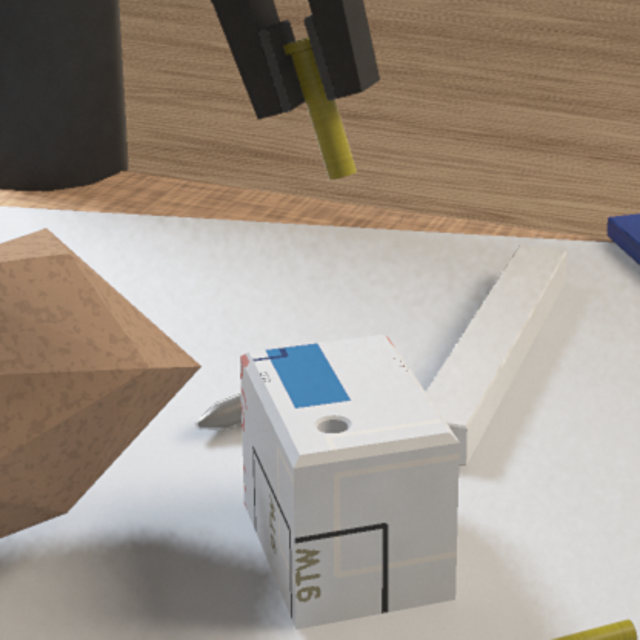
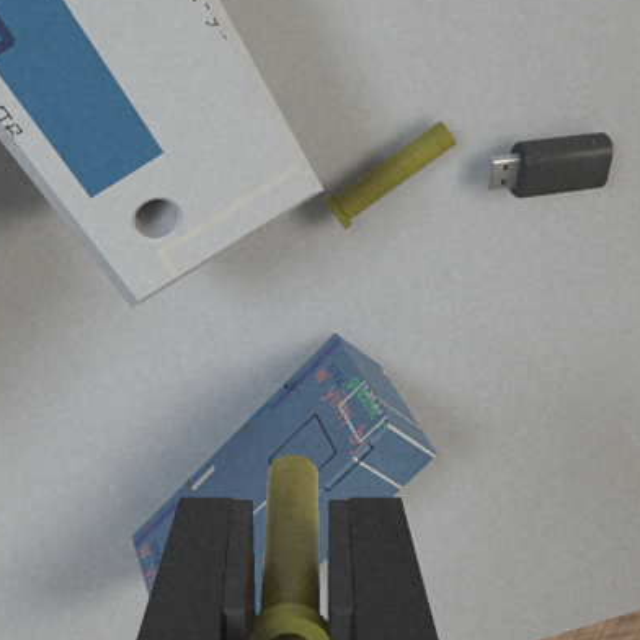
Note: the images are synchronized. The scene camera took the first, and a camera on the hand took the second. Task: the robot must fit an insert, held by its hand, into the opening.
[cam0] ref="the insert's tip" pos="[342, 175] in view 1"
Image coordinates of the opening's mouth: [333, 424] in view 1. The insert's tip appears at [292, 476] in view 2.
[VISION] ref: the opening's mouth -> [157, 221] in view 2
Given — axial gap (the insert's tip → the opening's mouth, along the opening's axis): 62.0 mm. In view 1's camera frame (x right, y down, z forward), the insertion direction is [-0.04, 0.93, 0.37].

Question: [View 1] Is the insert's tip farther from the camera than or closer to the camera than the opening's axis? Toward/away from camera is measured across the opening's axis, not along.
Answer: Closer

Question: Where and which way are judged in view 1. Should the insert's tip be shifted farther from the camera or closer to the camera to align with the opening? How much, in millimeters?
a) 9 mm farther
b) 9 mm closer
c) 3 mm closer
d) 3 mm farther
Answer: d

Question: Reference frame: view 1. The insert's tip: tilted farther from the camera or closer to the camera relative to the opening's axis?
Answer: Closer

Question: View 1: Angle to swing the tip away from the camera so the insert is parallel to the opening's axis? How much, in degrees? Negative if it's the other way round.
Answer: 13

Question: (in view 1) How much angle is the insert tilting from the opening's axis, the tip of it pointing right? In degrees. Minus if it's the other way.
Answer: 16
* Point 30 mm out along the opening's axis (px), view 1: [332, 305]
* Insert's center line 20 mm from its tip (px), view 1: [315, 85]
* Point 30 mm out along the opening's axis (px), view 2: [203, 321]
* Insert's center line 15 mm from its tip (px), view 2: [291, 553]
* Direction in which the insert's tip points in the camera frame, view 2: [0.00, -0.48, 0.88]
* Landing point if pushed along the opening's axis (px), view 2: [176, 230]
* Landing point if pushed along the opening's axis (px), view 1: [343, 430]
